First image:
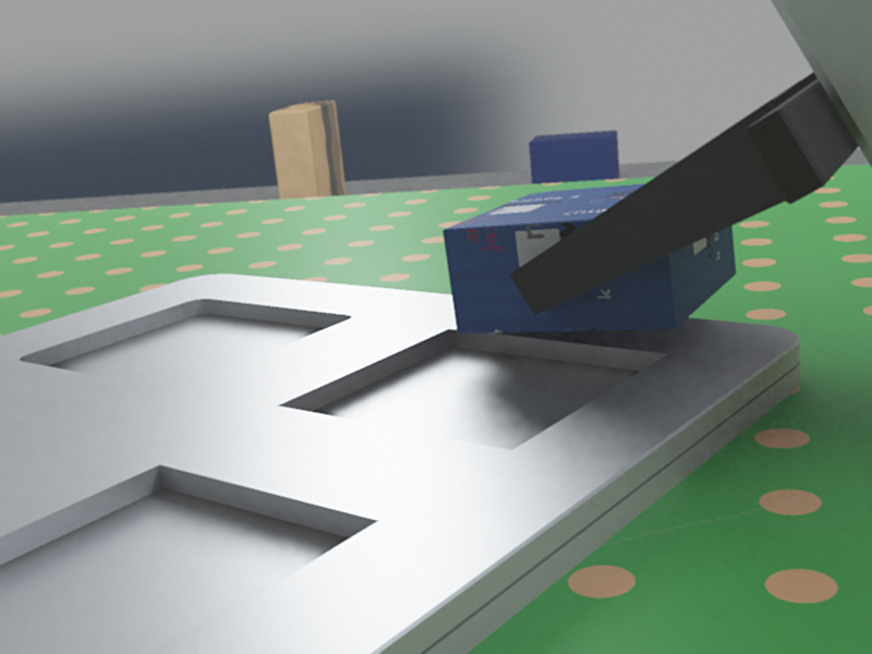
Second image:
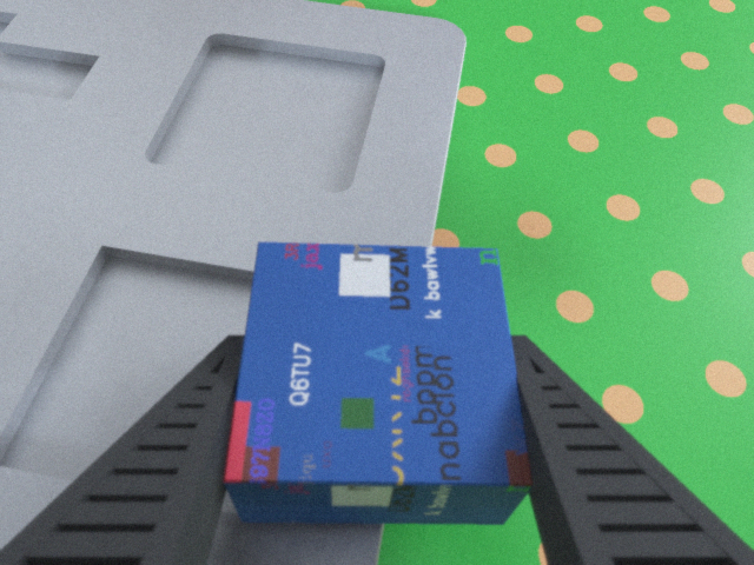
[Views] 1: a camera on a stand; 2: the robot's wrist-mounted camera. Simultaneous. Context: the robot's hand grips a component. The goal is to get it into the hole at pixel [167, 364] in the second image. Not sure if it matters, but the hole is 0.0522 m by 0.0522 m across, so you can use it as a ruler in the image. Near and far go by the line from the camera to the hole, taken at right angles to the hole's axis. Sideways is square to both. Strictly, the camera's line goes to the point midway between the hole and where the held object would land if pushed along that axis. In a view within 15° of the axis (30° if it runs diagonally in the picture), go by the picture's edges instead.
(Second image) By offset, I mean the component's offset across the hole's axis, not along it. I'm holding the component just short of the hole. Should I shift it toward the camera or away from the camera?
I should shift it away from the camera.
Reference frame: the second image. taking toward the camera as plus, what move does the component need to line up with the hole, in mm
-24.5 mm
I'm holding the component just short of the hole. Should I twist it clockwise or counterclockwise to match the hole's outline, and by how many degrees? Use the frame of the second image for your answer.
Clockwise, 11 degrees.
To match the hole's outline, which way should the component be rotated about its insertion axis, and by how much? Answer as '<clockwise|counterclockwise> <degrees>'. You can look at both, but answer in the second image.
clockwise 11
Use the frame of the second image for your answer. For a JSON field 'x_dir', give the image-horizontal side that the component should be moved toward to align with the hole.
left
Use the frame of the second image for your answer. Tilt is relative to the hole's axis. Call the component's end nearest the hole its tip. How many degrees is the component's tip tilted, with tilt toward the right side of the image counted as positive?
-3°
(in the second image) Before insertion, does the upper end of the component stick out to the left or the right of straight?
right
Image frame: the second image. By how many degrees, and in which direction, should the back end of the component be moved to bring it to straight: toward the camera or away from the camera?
3°, toward the camera
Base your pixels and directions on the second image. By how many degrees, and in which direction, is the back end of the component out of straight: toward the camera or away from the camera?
3°, away from the camera
